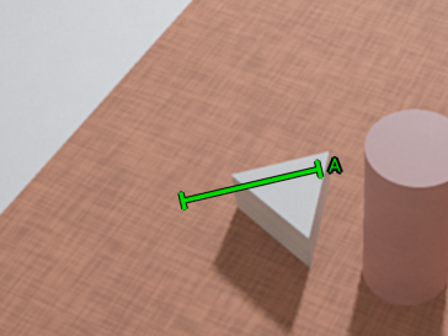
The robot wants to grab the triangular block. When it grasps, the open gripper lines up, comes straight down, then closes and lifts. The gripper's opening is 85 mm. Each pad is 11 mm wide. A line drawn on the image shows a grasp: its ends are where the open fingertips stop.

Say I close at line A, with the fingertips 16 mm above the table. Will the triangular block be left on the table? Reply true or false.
true
